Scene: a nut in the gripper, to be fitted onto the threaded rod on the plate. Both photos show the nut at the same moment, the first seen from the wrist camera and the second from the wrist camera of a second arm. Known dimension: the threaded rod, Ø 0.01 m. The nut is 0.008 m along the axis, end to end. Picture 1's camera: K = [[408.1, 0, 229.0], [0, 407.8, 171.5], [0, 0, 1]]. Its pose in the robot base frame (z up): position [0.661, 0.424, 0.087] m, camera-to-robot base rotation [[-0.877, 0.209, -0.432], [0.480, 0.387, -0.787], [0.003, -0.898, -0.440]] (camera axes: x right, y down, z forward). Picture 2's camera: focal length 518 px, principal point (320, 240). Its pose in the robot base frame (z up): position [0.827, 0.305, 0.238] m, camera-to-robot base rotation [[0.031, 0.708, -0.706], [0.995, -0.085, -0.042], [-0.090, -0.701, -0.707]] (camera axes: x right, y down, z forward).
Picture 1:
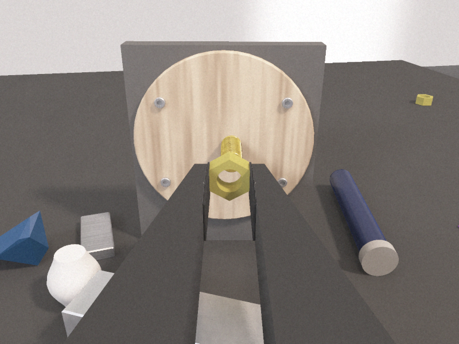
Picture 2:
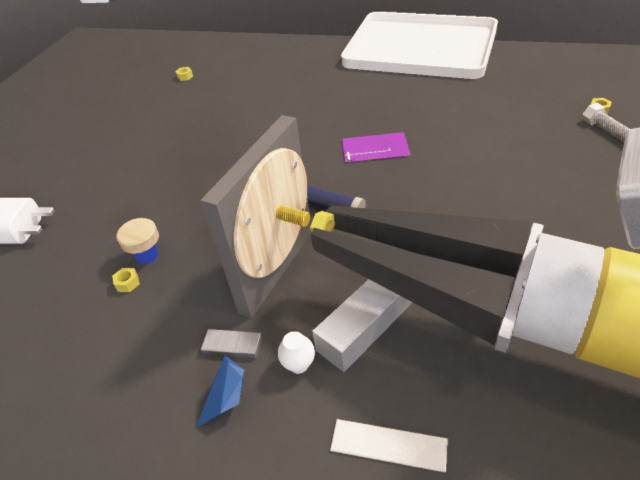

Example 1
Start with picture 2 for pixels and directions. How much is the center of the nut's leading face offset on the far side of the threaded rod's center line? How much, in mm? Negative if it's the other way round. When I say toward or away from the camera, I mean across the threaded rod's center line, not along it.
0
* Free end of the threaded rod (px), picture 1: (231, 162)
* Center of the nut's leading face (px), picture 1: (229, 171)
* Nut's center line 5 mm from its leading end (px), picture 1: (229, 176)
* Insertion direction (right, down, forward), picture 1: [0.00, -0.44, 0.90]
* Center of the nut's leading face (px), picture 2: (316, 224)
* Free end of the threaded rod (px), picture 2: (306, 219)
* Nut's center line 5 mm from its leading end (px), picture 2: (323, 226)
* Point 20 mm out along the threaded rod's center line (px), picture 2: (334, 227)
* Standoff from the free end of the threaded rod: 8 mm
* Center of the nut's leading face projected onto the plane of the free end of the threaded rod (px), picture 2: (306, 221)
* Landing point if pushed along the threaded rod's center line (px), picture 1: (229, 163)
